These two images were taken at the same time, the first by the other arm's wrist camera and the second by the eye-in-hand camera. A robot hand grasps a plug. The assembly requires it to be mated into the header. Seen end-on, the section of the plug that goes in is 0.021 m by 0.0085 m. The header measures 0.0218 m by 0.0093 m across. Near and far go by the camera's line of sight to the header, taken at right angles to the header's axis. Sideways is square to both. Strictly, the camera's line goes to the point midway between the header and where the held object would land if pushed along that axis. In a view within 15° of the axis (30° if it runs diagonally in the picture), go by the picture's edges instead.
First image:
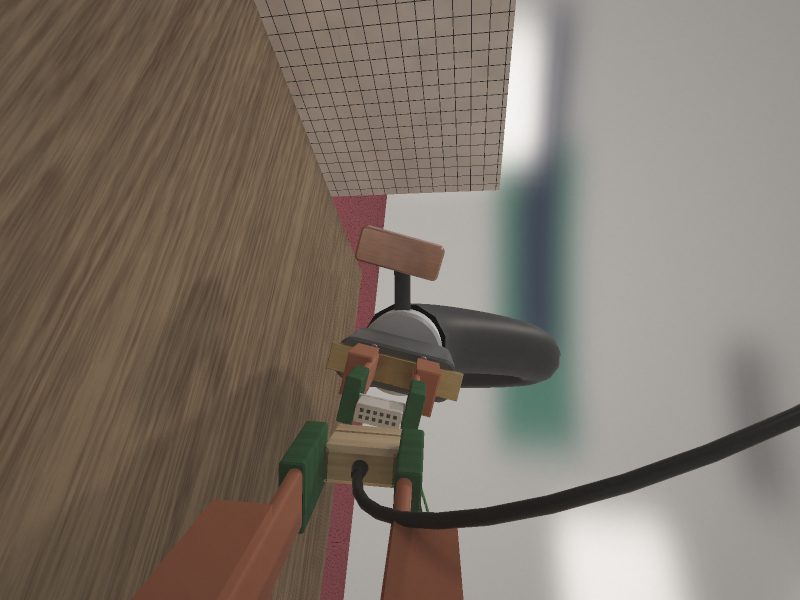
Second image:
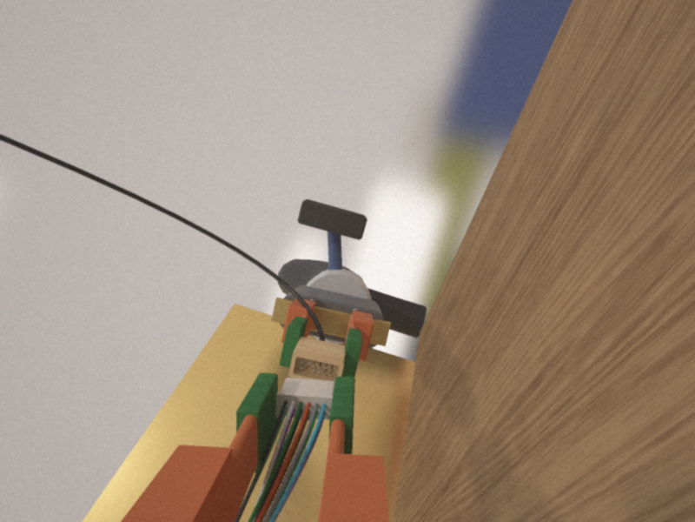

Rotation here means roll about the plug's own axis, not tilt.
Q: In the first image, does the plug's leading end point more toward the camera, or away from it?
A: Toward

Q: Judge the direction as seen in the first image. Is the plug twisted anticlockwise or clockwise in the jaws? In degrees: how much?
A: Anticlockwise, 2 degrees

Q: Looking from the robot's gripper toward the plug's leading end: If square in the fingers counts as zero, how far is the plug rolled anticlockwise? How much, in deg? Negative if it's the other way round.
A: -2

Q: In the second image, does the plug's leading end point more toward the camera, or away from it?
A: Away
